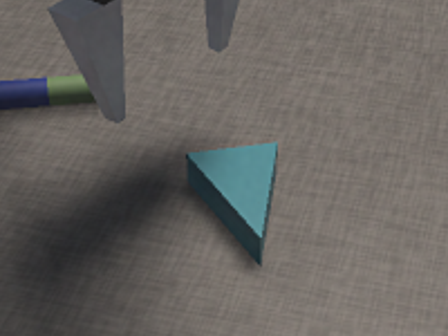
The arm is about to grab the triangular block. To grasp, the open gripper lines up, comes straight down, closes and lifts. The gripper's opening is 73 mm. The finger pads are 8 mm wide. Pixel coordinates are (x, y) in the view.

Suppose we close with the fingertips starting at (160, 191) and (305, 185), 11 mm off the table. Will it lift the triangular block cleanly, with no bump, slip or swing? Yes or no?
Yes
